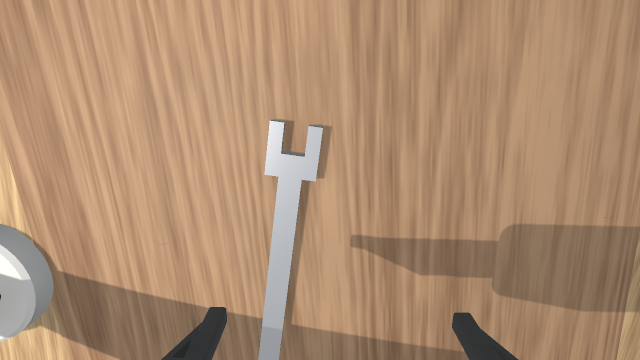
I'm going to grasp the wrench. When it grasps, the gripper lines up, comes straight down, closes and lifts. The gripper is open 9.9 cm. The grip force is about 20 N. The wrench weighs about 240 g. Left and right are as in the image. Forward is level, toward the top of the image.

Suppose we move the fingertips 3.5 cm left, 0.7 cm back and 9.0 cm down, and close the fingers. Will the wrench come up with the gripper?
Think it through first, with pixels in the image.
Open fingertips: (211, 241) and (353, 245)
Their height above the table: 1.2 cm
Way in: clear.
Between the pads: nothing. They close 0.2 cm short of it.
Answer: No

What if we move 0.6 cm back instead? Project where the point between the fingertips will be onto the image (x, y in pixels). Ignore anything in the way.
(339, 328)

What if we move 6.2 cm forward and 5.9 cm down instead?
(336, 153)

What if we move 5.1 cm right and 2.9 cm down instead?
(436, 282)

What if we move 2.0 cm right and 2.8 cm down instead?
(374, 283)
